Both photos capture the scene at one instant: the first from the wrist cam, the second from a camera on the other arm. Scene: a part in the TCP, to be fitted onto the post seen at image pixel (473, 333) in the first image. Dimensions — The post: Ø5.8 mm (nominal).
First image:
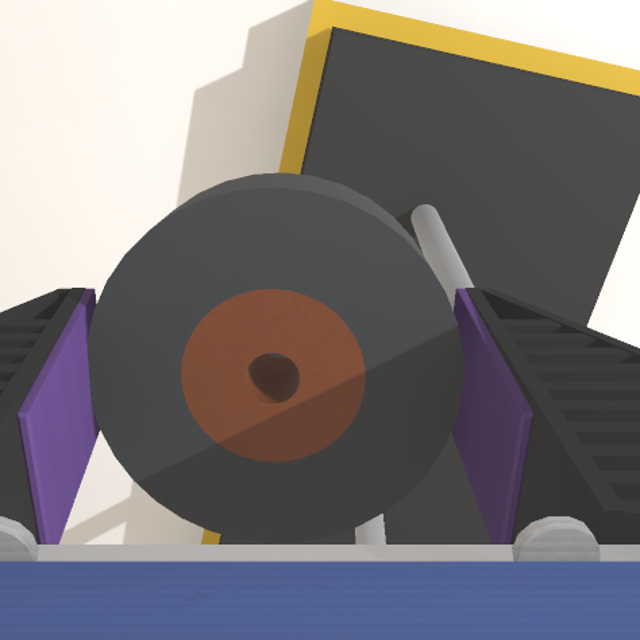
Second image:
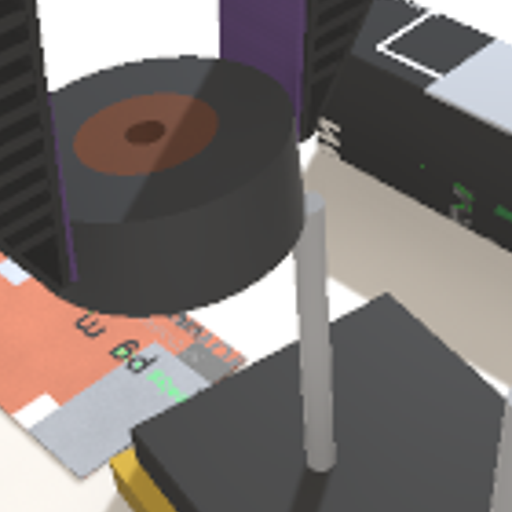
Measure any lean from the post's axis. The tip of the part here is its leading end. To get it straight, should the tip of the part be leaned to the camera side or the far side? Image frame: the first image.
Lean it 5° to the camera side.

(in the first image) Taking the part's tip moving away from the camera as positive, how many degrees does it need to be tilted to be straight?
-5°

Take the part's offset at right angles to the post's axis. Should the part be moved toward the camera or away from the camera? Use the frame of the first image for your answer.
away from the camera

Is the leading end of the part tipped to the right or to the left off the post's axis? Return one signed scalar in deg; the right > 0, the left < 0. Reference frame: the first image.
-1

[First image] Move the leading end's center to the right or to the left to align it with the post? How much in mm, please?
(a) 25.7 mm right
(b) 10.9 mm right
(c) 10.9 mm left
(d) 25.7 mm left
a

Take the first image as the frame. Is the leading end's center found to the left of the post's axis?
Yes
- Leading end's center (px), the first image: (280, 335)
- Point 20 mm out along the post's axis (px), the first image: (500, 396)
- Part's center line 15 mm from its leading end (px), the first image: (273, 374)
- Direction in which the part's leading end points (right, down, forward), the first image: [0.06, -0.32, 0.95]
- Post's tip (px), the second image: (307, 202)
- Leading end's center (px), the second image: (168, 229)
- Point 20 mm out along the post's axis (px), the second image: (301, 95)
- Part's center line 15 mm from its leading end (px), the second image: (147, 141)
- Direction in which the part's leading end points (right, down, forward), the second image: [0.13, 0.65, 0.74]
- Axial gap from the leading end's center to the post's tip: 9.9 mm
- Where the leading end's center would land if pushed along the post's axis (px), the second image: (176, 279)
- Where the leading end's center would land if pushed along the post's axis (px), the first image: (284, 309)

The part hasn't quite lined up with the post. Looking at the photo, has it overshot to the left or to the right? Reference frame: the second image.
It has overshot to the left.
